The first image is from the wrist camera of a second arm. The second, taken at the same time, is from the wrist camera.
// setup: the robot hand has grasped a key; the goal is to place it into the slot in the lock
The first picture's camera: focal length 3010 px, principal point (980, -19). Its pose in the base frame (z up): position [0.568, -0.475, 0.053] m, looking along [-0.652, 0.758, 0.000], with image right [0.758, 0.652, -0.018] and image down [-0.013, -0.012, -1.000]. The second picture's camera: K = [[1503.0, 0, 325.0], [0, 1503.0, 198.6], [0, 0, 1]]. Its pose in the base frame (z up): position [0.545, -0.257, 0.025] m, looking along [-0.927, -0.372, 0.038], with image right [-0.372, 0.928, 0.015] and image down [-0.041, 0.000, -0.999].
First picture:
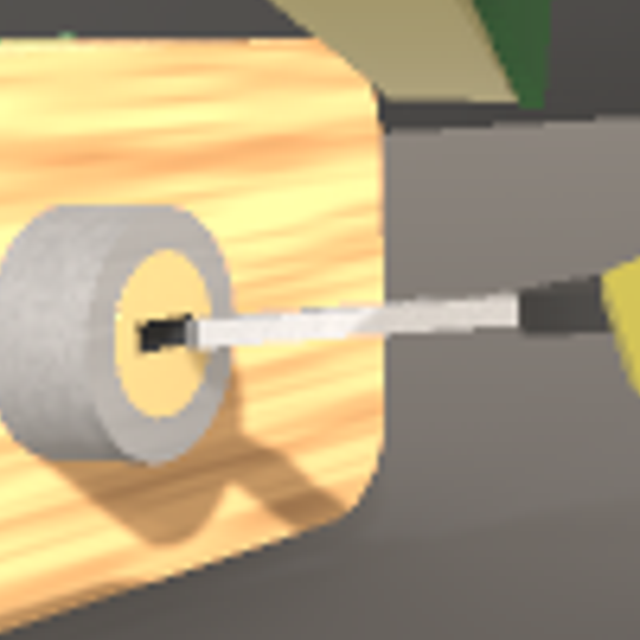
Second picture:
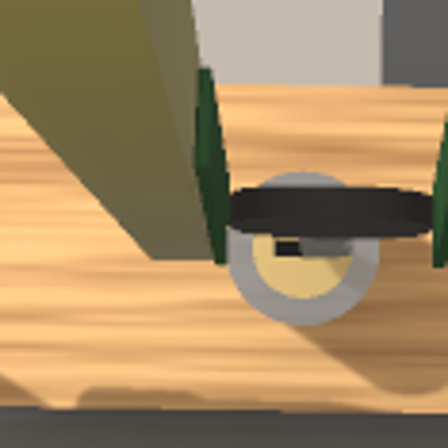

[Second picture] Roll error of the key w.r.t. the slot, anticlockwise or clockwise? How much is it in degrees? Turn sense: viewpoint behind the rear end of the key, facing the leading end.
0°

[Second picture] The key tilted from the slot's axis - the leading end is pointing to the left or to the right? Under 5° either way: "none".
none

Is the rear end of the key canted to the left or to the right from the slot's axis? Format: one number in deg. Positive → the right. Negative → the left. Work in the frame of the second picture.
0

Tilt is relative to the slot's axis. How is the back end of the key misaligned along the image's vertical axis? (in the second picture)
Tilted up

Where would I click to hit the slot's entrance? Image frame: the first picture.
(164, 334)

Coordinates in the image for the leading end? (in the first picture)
(193, 332)

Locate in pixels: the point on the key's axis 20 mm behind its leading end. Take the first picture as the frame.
(407, 315)

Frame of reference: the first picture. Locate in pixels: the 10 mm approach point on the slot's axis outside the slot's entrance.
(271, 336)

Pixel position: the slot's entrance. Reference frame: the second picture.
(302, 248)

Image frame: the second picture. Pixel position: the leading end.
(330, 250)

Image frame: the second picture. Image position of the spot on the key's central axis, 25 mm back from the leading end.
(330, 231)

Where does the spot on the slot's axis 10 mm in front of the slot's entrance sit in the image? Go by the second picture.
(301, 247)

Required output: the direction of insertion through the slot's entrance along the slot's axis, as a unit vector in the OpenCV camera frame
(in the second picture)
[0.00, 0.04, 1.00]

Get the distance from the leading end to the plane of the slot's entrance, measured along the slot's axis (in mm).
0.2

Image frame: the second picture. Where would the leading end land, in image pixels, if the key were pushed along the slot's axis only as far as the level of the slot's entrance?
(330, 250)

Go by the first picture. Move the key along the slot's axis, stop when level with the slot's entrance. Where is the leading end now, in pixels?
(190, 332)

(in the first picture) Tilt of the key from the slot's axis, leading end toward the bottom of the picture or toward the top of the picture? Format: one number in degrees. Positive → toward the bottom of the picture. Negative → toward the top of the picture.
+5

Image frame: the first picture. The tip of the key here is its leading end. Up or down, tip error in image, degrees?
Down 5°
